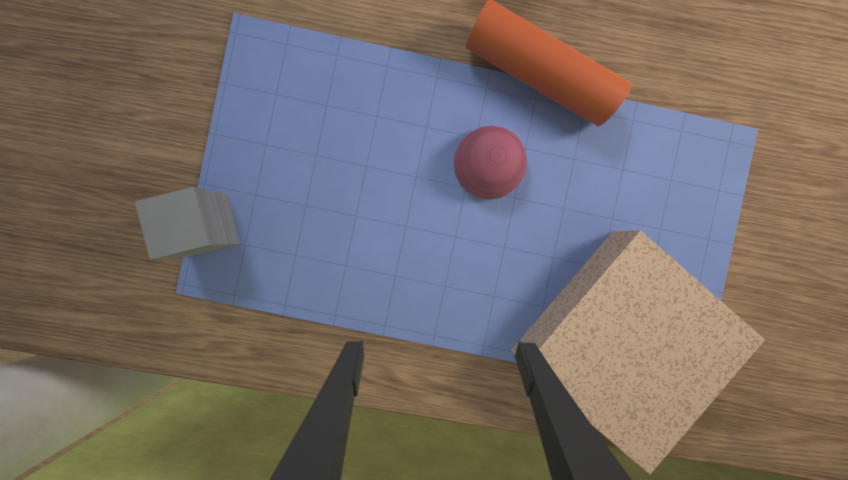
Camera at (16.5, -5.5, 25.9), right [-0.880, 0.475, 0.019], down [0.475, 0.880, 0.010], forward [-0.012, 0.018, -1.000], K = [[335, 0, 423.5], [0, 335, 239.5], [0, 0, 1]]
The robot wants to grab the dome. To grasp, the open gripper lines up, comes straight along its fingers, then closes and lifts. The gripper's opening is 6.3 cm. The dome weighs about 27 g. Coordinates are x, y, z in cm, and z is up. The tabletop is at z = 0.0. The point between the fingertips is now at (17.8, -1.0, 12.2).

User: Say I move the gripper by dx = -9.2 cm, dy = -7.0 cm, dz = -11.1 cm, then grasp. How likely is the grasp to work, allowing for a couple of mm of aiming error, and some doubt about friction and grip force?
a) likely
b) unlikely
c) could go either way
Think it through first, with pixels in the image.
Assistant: Open fingertips: (452, 156) and (536, 158)
Their height above the table: 1.1 cm
Way in: clear.
The fingers overlap it by 1.9 cm from their tips.
Width at the pads: 5.1 cm
Once gripped, the pads press on it about 25° from head-on.
Weight: about 27 g
Center of mass: (492, 160)
The pads can hold that.
Answer: a
